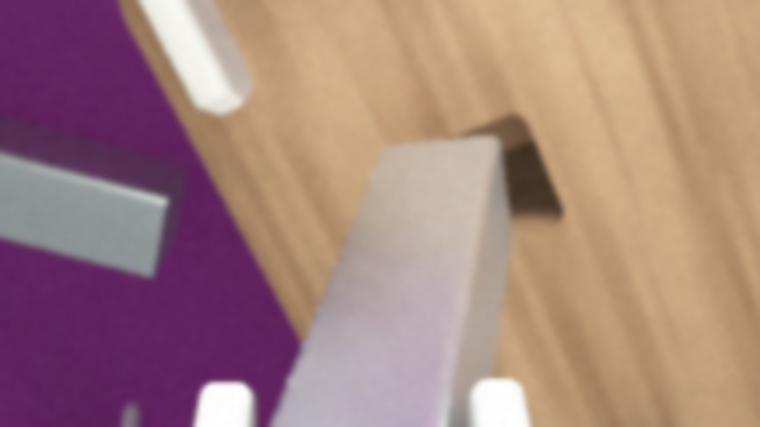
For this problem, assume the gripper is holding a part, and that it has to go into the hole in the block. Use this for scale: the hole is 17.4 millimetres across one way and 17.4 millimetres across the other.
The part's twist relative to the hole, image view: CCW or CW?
CW
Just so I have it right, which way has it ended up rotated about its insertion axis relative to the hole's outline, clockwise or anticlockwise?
Clockwise
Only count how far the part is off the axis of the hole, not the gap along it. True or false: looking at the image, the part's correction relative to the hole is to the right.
True
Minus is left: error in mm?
-5.2 mm
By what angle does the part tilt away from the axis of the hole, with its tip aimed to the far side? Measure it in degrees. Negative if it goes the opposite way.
-1.2
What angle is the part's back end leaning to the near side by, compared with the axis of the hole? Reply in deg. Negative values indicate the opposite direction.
-1.2
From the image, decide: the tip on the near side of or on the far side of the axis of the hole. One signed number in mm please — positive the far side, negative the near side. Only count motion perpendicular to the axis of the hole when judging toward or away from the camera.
-3.2
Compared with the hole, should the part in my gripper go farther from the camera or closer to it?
It should go farther from the camera.
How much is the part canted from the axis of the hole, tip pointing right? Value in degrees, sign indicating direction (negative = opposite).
3.3
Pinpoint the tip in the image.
[446, 197]
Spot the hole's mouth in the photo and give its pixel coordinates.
[486, 188]
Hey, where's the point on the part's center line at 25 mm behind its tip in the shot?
[422, 289]
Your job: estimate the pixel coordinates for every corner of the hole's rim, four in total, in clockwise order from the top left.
[402, 156], [522, 109], [568, 220], [452, 263]
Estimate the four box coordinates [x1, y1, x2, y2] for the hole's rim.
[402, 109, 568, 263]
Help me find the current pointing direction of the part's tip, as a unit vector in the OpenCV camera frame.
[0.14, -0.52, 0.84]
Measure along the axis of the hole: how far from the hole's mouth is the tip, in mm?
11.4 mm
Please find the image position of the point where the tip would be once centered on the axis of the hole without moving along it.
[484, 223]
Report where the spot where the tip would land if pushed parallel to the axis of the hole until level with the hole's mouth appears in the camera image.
[450, 164]
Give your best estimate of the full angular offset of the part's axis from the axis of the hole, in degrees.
3.6
